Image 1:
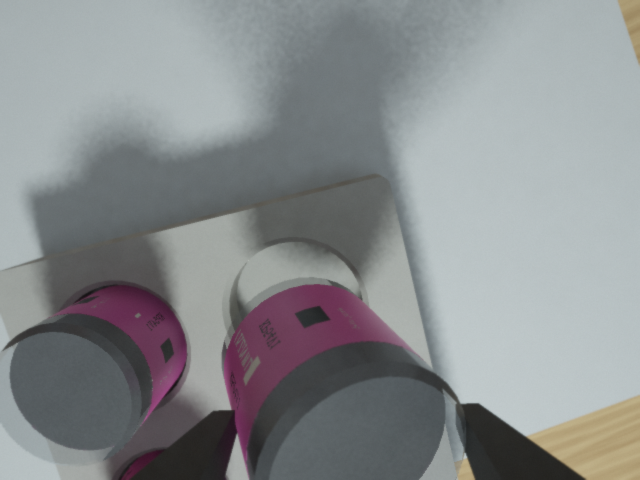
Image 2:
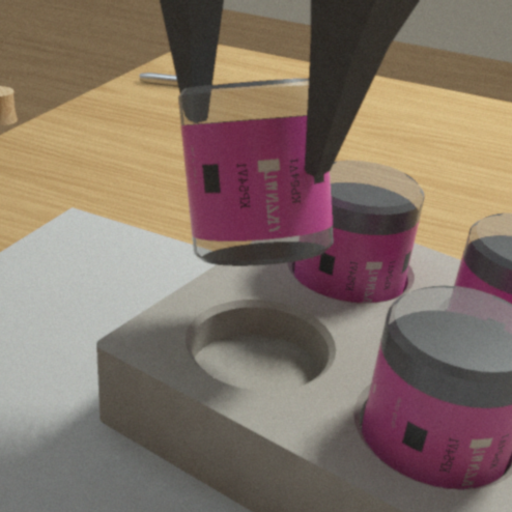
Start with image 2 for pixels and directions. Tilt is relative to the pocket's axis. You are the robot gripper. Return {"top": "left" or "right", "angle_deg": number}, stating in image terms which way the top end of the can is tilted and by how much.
{"top": "left", "angle_deg": 10}
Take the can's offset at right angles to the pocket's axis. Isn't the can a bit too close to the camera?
No
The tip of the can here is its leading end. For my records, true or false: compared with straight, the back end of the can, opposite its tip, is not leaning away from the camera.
False
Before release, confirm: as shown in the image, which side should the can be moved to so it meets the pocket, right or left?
Right
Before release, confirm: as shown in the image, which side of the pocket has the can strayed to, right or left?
Left
